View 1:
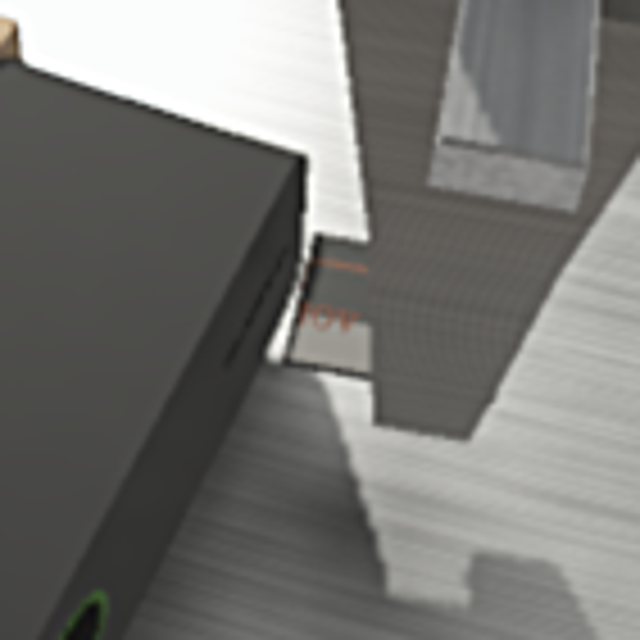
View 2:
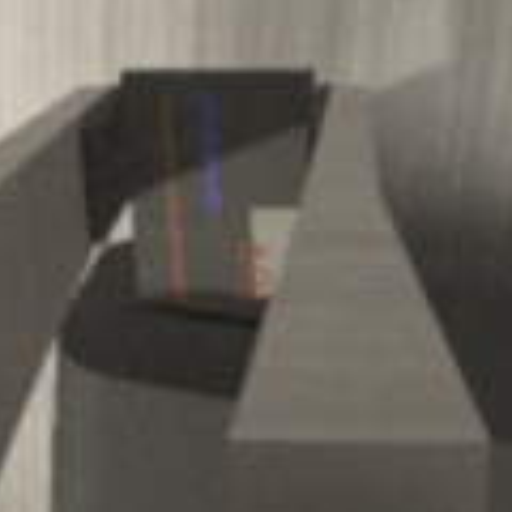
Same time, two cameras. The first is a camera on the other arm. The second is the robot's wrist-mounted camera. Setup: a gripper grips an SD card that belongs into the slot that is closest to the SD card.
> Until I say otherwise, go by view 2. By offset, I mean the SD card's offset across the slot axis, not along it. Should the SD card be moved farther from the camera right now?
Yes
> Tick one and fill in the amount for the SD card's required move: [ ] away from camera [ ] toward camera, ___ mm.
Away from camera, 7.7 mm
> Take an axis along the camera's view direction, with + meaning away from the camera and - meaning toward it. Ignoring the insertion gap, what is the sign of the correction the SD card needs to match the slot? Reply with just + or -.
+
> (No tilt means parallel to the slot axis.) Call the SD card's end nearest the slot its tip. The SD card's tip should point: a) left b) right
a
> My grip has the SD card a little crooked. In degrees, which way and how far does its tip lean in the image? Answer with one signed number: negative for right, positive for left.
-10°
